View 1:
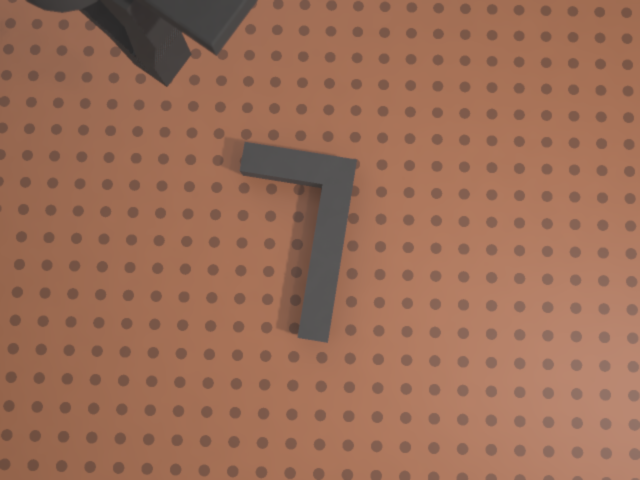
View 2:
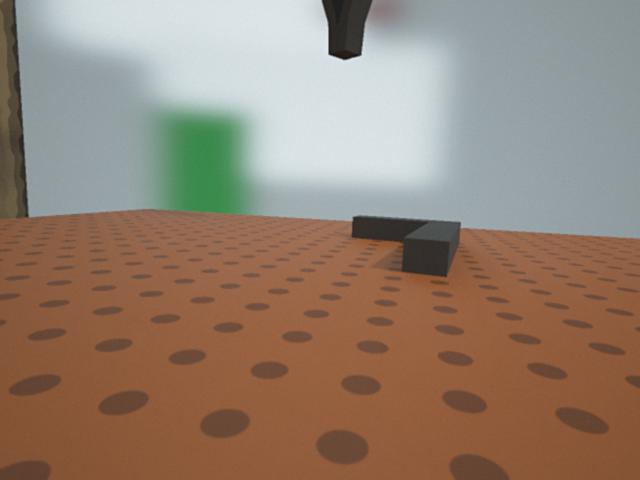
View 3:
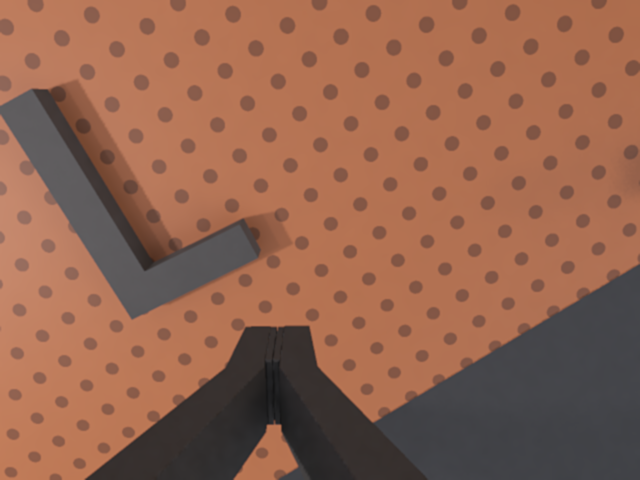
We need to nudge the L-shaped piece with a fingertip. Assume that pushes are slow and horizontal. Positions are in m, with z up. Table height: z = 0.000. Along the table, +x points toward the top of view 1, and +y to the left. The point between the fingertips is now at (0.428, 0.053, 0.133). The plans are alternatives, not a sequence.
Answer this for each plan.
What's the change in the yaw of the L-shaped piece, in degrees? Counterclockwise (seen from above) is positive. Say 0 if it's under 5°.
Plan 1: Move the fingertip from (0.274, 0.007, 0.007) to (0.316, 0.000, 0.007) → 0
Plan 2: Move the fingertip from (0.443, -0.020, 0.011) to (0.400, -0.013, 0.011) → 0
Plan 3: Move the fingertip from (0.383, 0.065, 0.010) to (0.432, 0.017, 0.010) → -31
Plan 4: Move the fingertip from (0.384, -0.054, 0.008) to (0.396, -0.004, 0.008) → 30
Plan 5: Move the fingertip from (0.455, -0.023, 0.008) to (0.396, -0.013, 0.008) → 0
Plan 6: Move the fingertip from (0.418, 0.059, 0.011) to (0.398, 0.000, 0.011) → -19
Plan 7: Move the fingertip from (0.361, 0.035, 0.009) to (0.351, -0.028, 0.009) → 24
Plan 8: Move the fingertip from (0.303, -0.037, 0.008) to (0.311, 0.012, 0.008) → -26
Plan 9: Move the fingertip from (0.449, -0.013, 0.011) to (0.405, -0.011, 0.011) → 0
